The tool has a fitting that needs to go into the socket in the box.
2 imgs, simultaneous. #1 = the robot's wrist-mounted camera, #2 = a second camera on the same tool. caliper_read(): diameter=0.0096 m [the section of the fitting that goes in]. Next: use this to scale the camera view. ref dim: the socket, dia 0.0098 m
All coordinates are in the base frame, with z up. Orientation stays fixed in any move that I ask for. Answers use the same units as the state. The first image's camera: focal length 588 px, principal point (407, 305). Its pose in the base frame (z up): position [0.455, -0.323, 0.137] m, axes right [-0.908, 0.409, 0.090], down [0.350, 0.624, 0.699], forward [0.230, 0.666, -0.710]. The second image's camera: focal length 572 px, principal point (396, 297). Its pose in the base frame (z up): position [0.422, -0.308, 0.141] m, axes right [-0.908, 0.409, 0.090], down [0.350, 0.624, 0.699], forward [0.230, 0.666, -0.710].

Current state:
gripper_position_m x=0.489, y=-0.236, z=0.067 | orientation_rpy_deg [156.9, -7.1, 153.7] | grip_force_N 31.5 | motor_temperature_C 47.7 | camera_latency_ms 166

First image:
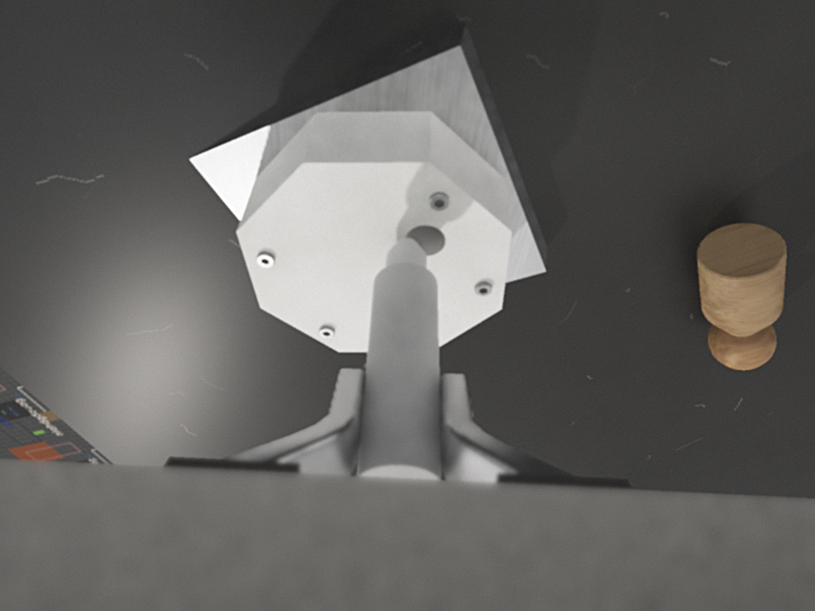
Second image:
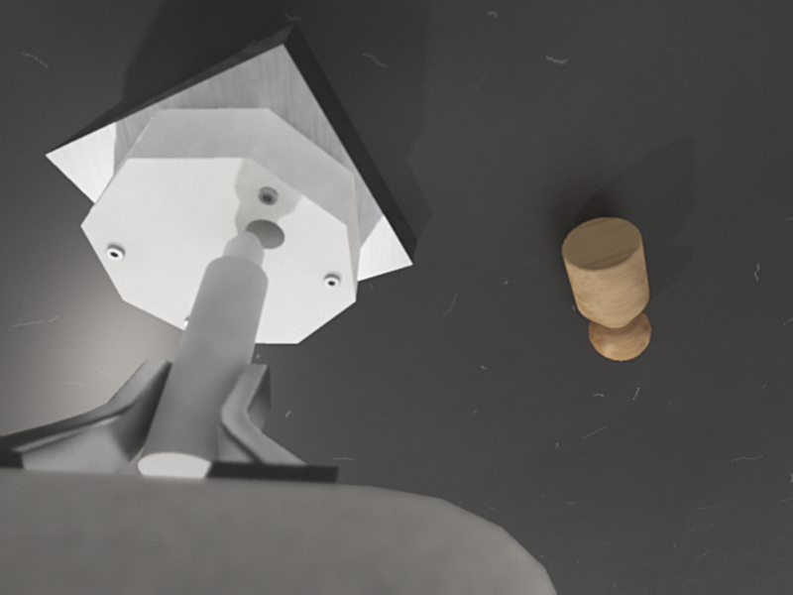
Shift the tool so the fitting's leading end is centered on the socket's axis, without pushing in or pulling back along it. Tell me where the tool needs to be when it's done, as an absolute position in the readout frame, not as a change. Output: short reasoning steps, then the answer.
Now at x=0.489, y=-0.236, z=0.067
Move by x=-0.005, y=0.000, z=0.001
x: 0.489 - 0.005 = 0.484
y: -0.236 + 0.000 = -0.236
z: 0.067 + 0.001 = 0.068
Answer: x=0.484, y=-0.236, z=0.068
